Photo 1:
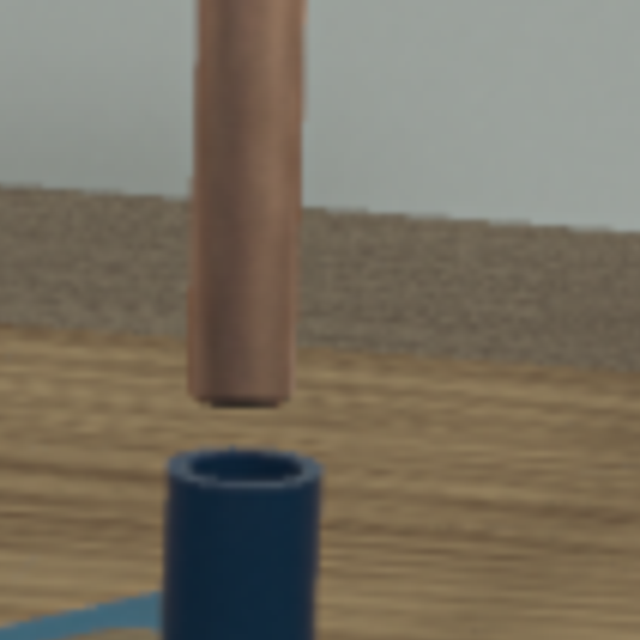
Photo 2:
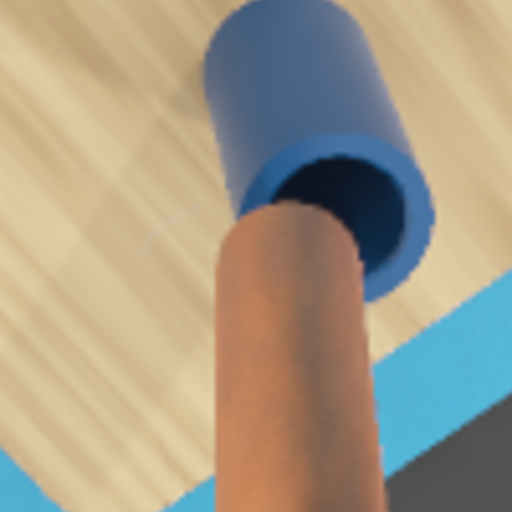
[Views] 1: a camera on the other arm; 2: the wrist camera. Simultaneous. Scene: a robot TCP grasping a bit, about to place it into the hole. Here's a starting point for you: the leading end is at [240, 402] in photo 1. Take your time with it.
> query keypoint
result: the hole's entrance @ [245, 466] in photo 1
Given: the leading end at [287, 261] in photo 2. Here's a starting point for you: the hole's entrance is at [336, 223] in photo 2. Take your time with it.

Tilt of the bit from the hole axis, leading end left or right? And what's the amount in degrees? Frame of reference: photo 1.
Right, 0.7°
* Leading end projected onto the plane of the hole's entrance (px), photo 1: [238, 454]
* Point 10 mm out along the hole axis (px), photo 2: [353, 276]
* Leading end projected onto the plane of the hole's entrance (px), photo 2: [279, 230]
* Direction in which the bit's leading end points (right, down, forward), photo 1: [-0.04, 1.00, 0.09]
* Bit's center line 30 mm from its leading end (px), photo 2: [297, 451]
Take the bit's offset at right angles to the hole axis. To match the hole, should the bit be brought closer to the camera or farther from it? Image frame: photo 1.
Closer
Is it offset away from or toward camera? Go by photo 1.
Away
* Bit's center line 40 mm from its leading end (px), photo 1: [251, 32]
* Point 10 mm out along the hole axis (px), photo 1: [248, 375]
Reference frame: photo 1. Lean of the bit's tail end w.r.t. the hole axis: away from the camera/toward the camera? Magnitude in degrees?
Away, 5.5°
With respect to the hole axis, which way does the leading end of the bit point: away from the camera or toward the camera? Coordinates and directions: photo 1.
Toward
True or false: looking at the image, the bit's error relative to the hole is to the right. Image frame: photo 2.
False
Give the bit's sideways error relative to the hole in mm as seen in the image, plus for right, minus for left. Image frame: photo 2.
-4.8 mm
